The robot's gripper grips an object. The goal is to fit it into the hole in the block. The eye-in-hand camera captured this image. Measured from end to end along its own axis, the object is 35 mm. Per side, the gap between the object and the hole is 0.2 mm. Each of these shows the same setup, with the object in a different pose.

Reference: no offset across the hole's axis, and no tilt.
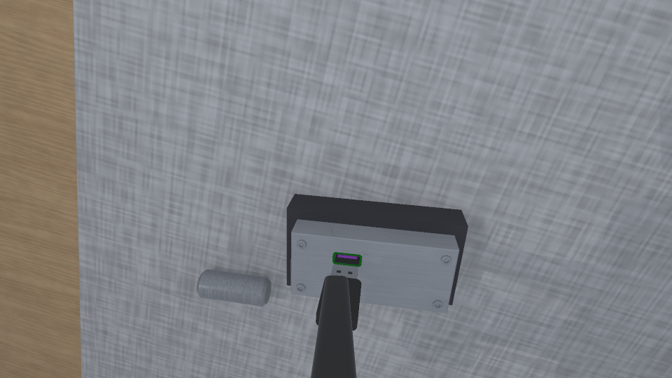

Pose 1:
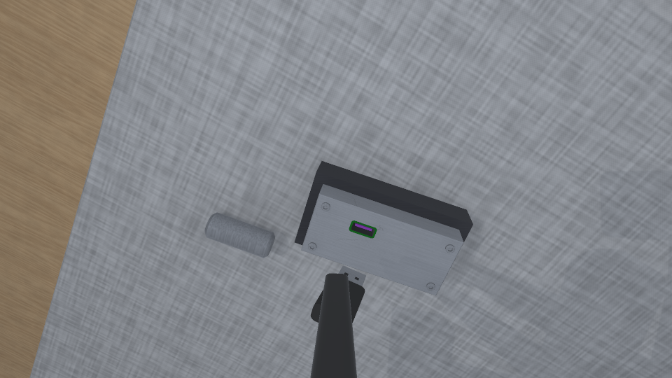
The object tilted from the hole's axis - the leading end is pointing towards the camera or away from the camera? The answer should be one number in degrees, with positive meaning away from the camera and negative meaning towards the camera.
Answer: 3

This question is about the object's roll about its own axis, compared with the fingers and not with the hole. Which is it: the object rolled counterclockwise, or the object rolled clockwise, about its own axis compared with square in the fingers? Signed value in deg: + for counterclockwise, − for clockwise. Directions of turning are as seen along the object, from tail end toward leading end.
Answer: -13

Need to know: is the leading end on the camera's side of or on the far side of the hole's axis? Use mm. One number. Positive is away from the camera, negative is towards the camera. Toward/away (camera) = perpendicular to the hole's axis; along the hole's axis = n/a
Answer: 7.3

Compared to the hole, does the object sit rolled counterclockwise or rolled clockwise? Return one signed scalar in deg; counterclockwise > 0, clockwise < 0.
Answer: 2

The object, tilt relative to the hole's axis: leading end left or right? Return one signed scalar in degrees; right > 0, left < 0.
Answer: 10

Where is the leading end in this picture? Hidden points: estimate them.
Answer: (353, 273)

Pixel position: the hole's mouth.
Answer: (362, 229)

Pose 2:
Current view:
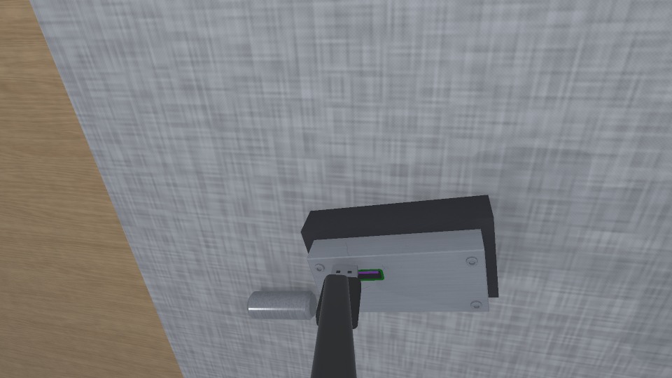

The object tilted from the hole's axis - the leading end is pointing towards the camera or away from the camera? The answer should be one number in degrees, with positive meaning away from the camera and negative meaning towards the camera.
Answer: 10

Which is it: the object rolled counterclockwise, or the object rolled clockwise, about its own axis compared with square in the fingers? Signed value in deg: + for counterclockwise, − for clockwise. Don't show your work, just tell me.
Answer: 6

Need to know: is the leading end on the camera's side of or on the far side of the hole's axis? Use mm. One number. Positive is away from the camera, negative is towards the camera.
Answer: -1.1

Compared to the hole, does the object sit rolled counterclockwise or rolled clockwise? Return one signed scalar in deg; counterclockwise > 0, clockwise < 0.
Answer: -9

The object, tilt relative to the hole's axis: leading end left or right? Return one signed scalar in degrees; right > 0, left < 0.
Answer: -3

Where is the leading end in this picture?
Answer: (345, 268)

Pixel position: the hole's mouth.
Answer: (368, 275)

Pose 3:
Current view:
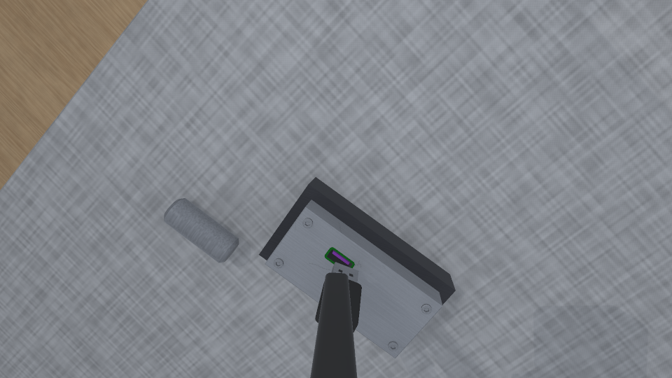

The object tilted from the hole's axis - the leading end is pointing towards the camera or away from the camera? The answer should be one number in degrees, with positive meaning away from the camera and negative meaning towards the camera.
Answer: -9

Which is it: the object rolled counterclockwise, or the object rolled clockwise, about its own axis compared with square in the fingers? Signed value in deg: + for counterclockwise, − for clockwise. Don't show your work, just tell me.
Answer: -17

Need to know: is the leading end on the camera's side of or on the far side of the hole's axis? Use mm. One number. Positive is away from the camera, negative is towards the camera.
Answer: 2.2

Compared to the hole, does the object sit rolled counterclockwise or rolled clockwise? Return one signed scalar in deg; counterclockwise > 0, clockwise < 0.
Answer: 14

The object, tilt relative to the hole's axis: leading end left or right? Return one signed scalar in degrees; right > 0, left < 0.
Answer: -4

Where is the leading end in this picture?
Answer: (345, 269)

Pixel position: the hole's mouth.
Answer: (339, 260)

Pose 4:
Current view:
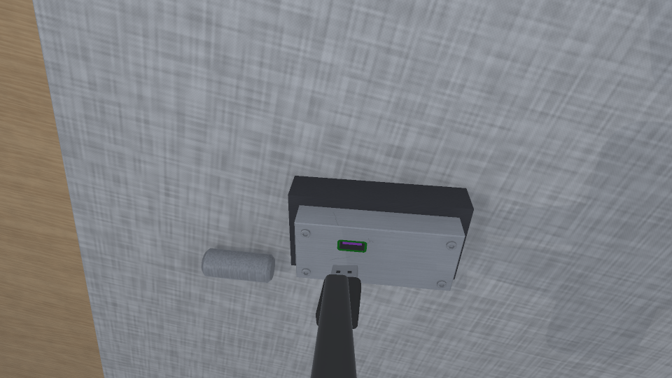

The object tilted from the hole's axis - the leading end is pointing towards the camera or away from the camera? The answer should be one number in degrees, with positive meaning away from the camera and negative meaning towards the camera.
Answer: 10

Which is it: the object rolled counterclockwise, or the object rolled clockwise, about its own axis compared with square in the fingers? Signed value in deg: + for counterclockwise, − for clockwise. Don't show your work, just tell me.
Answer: 7

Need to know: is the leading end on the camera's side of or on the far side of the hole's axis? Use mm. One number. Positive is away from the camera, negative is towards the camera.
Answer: 4.7

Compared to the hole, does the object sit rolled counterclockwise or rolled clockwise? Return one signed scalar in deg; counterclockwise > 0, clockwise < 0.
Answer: 7

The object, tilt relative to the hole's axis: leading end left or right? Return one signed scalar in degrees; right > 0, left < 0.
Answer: 2

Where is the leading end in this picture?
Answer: (345, 268)

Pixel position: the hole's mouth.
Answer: (352, 246)
